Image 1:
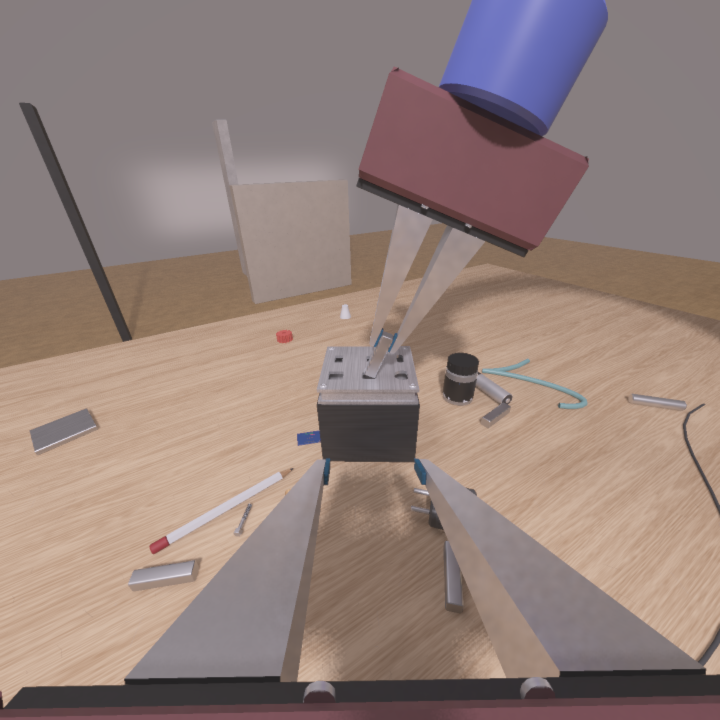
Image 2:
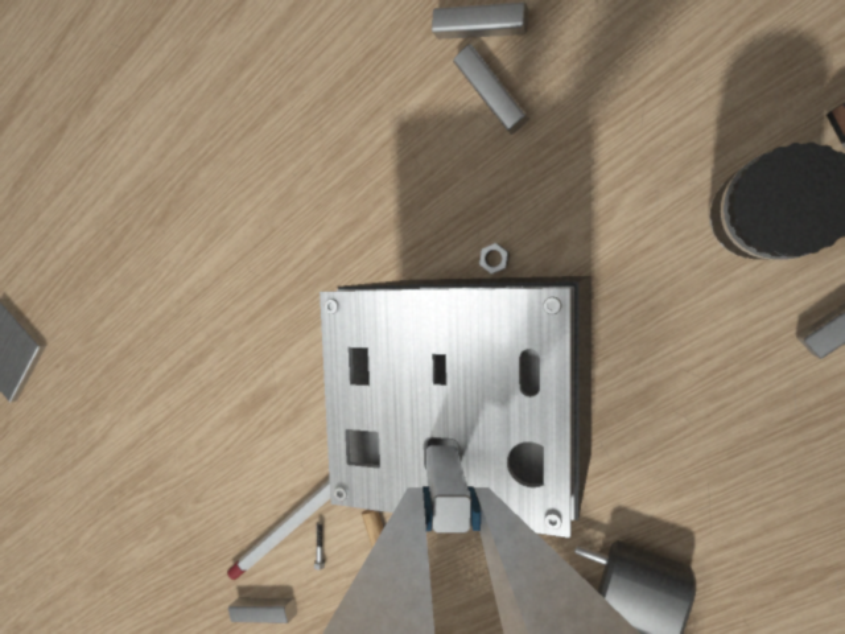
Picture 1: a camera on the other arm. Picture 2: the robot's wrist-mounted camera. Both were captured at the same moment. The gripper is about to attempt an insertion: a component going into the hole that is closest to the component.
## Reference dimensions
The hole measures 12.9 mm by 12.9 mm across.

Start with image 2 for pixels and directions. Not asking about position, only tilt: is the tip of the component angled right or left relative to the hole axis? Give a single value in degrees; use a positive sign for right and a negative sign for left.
-22
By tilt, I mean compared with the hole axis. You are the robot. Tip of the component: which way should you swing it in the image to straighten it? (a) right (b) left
a
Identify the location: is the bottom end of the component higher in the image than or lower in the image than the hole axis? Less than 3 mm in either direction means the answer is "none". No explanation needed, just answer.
none
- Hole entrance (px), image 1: (369, 375)
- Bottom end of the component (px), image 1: (369, 373)
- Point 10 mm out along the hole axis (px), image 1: (368, 366)
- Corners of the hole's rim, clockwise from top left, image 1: (362, 371), (375, 371), (375, 378), (362, 378)
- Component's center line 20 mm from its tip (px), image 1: (377, 356)
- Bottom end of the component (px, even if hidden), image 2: (441, 460)
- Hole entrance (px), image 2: (441, 456)
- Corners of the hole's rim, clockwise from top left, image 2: (424, 437), (458, 440), (459, 475), (425, 471)
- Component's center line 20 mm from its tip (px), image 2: (445, 481)
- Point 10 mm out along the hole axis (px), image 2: (432, 465)
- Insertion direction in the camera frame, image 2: [0.35, -0.12, 0.93]
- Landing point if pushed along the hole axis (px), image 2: (443, 458)
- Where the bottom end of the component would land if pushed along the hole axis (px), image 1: (369, 375)
